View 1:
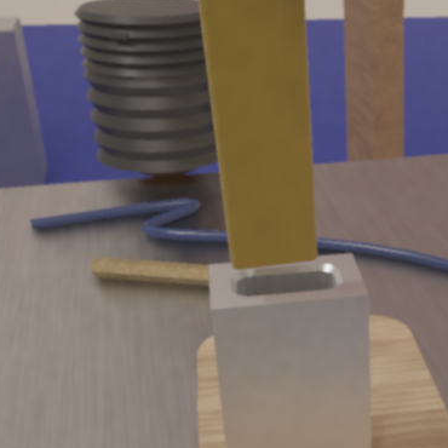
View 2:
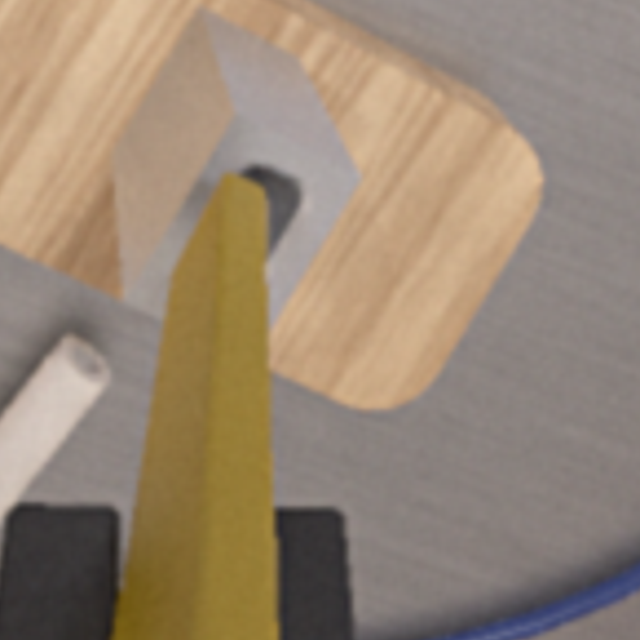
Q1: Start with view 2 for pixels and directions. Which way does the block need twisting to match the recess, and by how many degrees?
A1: Clockwise, 2°
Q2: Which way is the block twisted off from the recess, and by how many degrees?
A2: Counterclockwise, 2°
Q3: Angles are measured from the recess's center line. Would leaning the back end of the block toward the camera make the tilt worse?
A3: Yes
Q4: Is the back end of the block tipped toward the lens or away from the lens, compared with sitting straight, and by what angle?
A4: Toward the lens, 9°
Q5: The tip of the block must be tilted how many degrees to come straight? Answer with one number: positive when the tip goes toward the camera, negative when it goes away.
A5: +9°
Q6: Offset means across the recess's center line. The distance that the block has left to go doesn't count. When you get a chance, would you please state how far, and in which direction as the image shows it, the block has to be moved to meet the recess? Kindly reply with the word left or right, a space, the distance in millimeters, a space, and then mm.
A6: right 2.8 mm
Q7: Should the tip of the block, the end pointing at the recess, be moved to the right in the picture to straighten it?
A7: No
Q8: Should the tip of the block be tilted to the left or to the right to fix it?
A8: The tip should be tilted to the left.
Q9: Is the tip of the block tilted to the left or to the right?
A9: The tip is tilted to the right.
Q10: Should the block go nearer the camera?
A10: No
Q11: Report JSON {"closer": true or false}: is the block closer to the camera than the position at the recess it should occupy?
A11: {"closer": true}
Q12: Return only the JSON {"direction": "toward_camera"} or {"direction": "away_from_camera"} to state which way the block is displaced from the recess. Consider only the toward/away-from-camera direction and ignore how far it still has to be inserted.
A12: {"direction": "toward_camera"}
